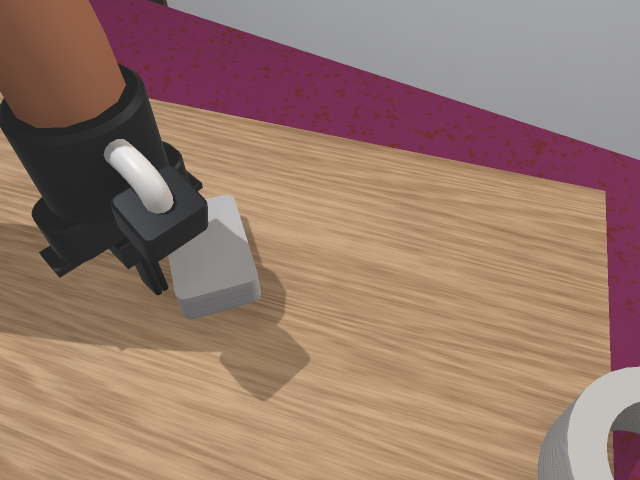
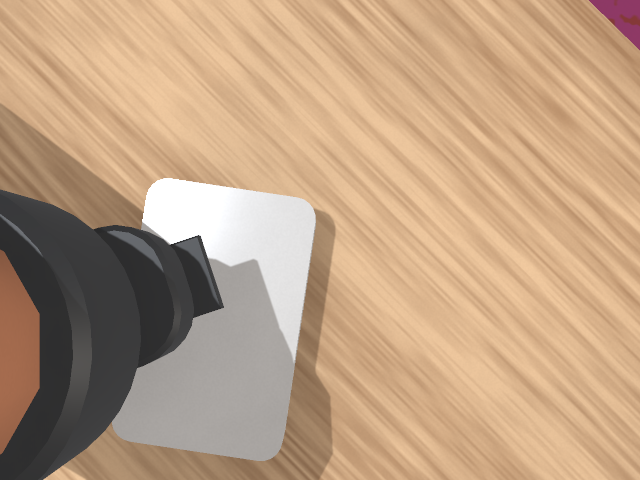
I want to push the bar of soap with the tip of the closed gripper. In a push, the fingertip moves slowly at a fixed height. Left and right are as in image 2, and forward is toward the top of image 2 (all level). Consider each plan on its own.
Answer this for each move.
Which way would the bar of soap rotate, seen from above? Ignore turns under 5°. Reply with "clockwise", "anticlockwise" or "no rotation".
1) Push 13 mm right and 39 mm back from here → anticlockwise
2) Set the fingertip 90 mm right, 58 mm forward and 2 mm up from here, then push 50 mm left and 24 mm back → anticlockwise
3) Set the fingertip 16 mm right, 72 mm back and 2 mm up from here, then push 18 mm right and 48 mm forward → no rotation
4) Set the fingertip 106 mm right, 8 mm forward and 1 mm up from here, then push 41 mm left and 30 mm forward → anticlockwise
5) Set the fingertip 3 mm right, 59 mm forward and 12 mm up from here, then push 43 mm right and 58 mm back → clockwise
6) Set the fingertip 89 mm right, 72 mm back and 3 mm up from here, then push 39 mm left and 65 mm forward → clockwise
